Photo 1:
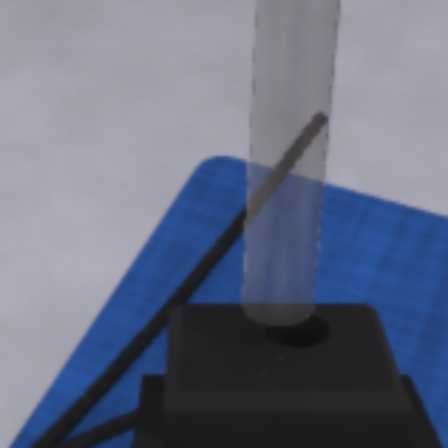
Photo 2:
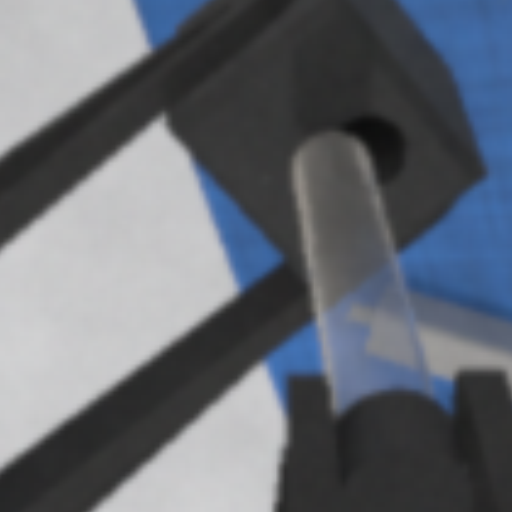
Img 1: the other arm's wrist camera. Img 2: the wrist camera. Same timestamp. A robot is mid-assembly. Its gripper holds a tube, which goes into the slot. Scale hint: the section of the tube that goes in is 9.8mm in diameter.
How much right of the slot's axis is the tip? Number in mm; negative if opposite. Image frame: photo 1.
-2.9
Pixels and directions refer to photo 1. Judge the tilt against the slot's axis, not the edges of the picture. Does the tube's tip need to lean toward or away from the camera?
It needs to lean away from the camera.
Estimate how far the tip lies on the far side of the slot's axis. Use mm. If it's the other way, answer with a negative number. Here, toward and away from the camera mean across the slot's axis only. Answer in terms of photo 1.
-4.2
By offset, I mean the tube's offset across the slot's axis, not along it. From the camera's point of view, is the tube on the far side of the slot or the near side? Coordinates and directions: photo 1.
The near side
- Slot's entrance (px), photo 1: [296, 329]
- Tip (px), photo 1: [277, 312]
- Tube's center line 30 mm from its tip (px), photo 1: [291, 90]
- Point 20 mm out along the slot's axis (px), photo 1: [305, 198]
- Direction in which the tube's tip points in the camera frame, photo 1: [-0.02, 0.86, 0.51]
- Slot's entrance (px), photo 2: [368, 152]
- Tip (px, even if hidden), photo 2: [330, 166]
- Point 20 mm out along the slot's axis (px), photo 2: [379, 216]
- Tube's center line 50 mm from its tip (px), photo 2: [373, 359]
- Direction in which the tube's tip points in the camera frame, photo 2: [-0.06, -0.52, 0.85]
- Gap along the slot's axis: 4.9 mm
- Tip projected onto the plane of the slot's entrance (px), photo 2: [329, 151]
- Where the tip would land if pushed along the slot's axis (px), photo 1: [275, 342]
